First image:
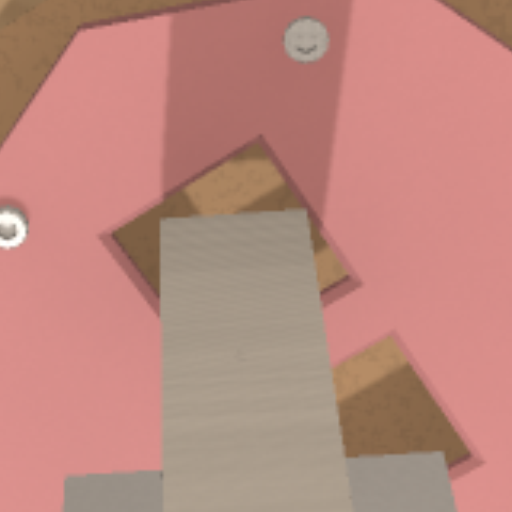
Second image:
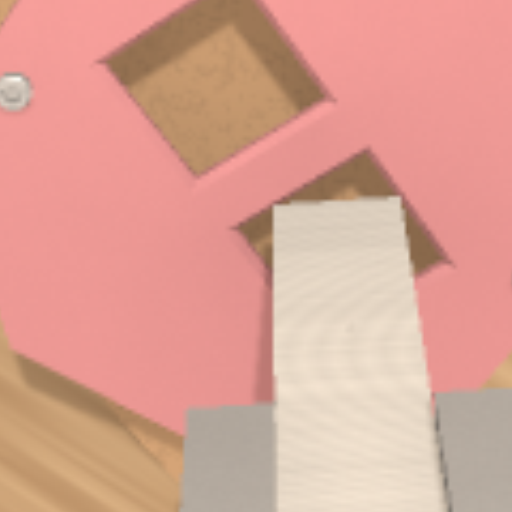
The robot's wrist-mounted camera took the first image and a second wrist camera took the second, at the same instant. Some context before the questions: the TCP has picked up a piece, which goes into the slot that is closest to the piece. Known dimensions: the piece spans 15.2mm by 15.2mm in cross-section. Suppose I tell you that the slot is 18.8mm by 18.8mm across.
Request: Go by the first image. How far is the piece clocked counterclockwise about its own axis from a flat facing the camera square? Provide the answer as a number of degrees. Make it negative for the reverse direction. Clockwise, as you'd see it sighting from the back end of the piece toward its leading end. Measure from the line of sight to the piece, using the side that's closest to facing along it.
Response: -1
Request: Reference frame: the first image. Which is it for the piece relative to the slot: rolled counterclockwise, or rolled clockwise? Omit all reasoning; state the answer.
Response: clockwise
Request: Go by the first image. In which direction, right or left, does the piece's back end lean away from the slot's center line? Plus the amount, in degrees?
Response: right, 1 deg
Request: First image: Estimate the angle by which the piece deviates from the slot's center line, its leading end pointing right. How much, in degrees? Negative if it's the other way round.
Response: -1
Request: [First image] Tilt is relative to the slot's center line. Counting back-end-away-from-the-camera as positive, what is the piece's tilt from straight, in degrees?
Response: 2 degrees
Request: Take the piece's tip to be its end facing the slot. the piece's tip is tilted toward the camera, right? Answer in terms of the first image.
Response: yes
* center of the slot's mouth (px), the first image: [231, 260]
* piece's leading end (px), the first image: [236, 277]
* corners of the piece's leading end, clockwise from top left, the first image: [159, 217], [306, 207], [310, 334], [170, 343]
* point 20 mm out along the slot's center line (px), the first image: [235, 348]
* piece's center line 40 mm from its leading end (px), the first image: [254, 491]
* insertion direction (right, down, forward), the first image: [0.00, -0.52, 0.85]
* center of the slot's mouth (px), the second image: [342, 250]
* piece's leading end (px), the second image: [339, 255]
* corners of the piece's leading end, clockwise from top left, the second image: [272, 203], [400, 195], [404, 305], [281, 313]
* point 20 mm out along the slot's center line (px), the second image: [352, 341]
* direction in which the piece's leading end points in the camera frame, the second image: [-0.02, -0.55, 0.83]
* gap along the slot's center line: 0.2 cm
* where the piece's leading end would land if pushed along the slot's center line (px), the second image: [338, 244]
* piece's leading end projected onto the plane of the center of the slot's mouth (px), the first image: [236, 266]
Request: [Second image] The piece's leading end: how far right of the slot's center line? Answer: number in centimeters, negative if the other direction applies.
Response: 0.0
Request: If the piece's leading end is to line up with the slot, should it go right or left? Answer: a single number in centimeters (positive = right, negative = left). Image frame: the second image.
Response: 0.0
